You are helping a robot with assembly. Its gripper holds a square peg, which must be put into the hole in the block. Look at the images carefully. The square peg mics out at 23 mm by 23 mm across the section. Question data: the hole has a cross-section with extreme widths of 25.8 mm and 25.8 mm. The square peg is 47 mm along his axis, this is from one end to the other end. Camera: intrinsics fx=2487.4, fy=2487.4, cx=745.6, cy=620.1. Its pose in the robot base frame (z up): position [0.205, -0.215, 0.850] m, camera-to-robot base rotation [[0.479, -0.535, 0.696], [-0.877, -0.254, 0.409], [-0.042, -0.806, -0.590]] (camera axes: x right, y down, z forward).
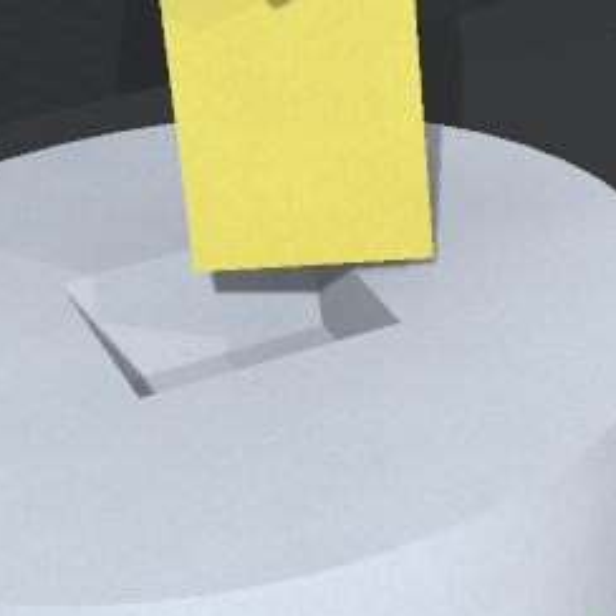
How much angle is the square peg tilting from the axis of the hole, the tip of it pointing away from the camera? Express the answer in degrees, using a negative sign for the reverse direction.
-5

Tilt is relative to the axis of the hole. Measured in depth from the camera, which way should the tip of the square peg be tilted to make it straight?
Away from the camera

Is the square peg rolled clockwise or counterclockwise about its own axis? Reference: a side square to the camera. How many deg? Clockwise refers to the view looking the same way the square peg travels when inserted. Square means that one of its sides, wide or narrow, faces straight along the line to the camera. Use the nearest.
Clockwise, 2°

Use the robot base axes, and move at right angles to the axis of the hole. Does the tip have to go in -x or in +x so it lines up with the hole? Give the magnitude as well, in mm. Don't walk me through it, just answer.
-x, 15 mm

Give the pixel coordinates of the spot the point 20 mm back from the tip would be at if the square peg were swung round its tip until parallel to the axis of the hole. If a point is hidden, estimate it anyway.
(284, 34)

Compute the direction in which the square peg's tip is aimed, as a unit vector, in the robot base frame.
[-0.10, -0.01, -0.99]

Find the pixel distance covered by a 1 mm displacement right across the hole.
10.5

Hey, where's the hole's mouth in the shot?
(227, 303)

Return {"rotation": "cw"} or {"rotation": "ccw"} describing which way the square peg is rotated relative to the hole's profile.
{"rotation": "cw"}

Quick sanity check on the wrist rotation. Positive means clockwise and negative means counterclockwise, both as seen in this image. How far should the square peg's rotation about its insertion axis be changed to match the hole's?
-20°

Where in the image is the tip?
(314, 221)

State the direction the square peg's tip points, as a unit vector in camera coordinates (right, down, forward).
[0.00, 0.86, 0.51]

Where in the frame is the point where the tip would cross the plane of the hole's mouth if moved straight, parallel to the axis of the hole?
(317, 237)

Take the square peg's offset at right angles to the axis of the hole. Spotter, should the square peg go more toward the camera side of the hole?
Yes

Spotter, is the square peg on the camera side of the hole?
No
